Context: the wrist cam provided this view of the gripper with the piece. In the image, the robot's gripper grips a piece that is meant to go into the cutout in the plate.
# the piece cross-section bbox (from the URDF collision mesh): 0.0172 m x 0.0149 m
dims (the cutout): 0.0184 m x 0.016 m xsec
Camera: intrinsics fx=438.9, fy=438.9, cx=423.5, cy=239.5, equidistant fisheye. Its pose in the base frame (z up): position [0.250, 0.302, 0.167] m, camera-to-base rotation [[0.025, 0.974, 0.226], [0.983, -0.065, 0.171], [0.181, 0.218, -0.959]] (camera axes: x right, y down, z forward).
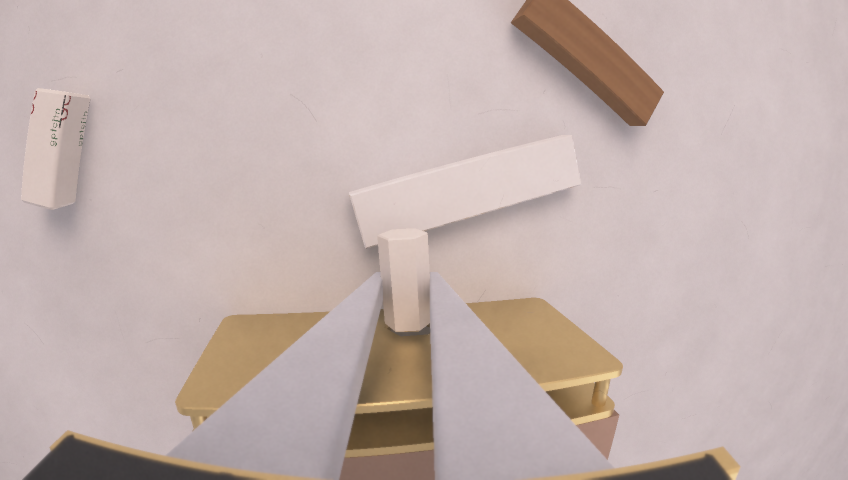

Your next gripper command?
Swing the piece's tail end 3 deg right, pivoting on its tip. Turn it 10 deg counterclockwise, as seen from its tail end. Move the piece 1 mm right and 3 mm farther from the camera. Then slide it straight in.
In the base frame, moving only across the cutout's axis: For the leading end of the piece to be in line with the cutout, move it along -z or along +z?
-z
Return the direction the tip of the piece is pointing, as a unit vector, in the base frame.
[1.00, 0.03, -0.01]
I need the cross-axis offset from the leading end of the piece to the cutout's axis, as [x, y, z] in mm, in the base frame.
[0.0, 1.3, -2.5]
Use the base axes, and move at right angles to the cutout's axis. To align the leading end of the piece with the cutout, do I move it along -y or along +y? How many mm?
1 mm +y
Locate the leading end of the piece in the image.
(408, 323)
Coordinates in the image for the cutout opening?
(411, 325)
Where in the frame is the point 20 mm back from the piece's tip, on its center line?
(404, 271)
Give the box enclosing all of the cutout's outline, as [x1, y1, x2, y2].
[387, 316, 434, 335]
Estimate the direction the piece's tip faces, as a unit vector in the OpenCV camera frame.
[0.05, 0.97, 0.24]
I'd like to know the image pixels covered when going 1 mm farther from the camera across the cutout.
1.1
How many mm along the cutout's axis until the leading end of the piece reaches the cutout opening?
2 mm
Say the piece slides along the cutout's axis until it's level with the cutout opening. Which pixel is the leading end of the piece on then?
(408, 328)
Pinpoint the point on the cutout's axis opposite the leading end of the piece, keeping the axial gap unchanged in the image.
(411, 320)
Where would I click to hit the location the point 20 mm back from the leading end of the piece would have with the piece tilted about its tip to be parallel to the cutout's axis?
(407, 270)
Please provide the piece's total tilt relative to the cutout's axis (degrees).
3
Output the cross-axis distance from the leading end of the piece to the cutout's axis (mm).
3
